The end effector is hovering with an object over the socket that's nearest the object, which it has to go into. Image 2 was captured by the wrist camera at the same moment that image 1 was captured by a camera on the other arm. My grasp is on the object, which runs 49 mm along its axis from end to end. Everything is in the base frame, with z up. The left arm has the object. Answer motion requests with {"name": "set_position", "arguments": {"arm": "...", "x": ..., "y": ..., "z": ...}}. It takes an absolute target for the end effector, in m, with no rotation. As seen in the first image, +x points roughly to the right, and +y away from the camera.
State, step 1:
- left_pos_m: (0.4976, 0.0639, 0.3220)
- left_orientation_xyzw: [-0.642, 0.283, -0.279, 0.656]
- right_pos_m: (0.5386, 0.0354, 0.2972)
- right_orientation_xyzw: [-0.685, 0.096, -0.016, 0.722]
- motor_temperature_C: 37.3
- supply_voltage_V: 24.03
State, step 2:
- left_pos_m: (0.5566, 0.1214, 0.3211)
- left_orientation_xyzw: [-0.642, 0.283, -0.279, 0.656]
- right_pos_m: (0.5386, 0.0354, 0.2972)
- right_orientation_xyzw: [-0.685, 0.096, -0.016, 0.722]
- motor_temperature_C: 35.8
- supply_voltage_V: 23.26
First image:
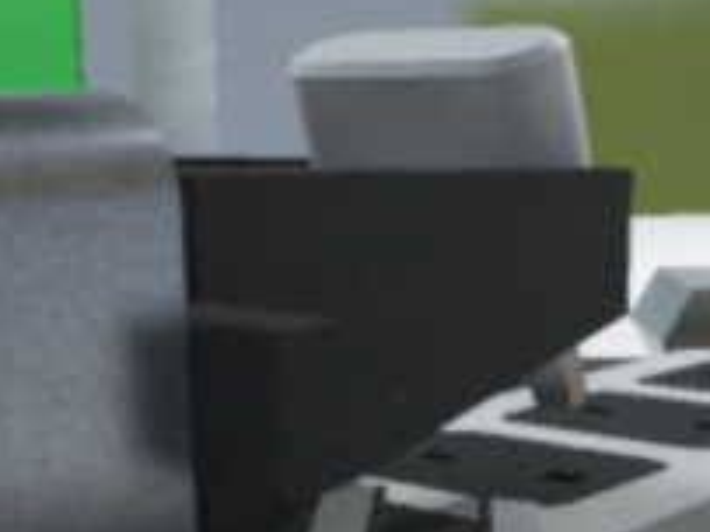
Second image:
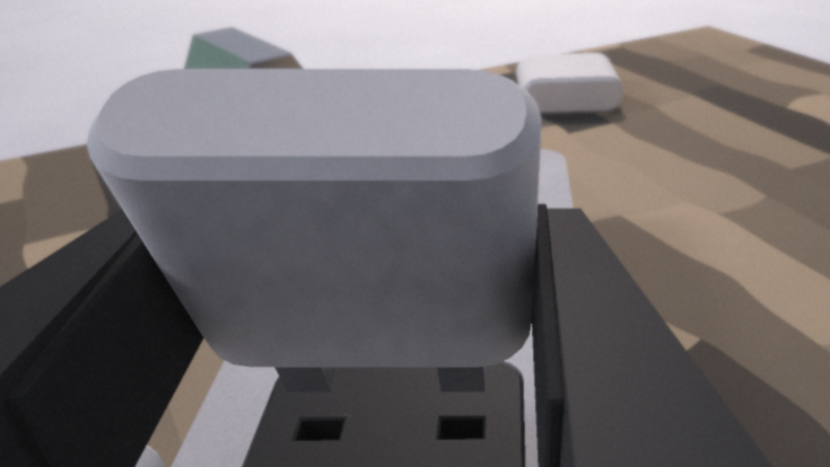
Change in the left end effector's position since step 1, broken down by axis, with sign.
(0.0590, 0.0575, -0.0009)
